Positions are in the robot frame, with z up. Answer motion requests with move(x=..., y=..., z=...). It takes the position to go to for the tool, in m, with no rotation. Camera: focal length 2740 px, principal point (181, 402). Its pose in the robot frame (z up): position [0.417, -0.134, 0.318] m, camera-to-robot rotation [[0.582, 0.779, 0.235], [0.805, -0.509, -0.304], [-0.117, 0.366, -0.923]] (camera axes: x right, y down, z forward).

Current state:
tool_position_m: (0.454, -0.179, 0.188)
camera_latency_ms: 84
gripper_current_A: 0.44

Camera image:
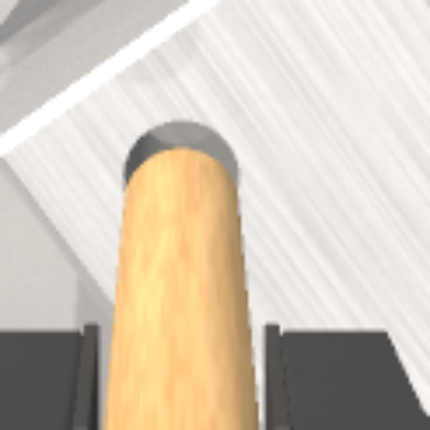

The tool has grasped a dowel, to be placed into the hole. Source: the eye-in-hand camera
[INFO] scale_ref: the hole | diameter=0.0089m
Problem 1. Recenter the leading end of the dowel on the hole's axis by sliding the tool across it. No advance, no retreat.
move(x=0.454, y=-0.179, z=0.188)
